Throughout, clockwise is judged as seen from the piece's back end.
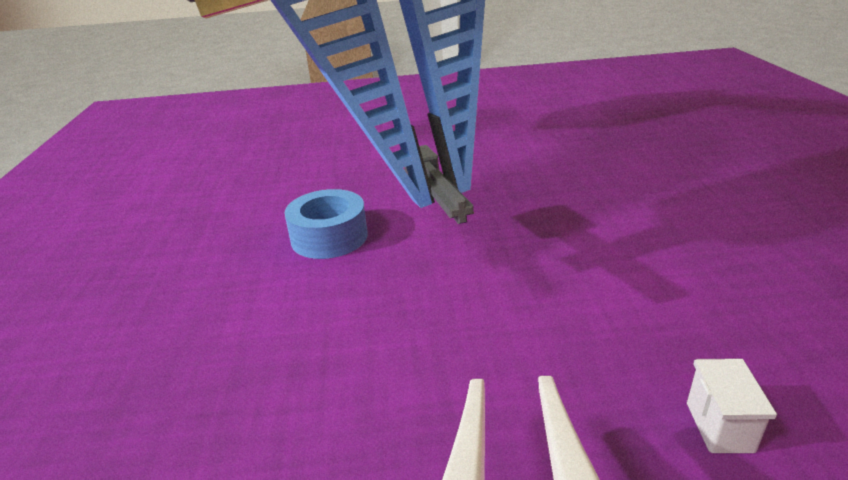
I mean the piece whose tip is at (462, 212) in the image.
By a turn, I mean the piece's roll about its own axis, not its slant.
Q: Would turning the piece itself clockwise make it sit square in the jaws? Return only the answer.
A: yes
